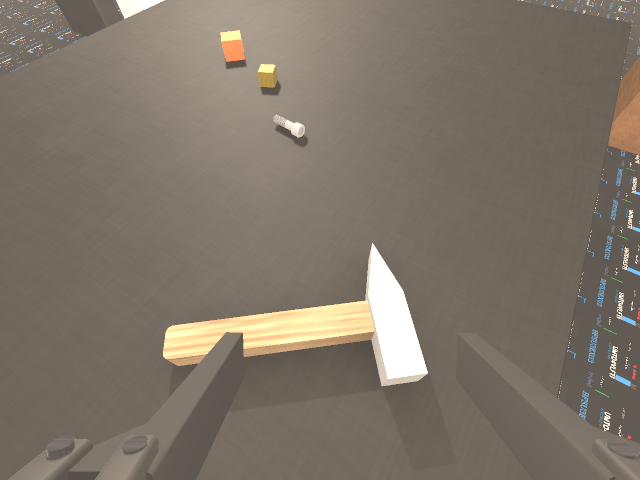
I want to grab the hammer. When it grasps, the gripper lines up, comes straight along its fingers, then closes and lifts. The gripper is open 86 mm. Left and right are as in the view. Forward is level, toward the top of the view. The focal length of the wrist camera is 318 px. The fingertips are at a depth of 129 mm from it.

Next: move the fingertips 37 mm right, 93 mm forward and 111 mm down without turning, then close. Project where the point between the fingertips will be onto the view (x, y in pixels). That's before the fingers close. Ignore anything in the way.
(379, 275)

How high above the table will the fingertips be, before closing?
10 mm

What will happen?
It's held firmly, and lifts cleanly.

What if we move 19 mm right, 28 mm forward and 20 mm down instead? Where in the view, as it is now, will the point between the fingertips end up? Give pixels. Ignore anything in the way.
(381, 308)

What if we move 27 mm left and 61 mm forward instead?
(290, 232)

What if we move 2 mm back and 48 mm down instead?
(344, 382)

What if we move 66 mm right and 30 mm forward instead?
(492, 287)
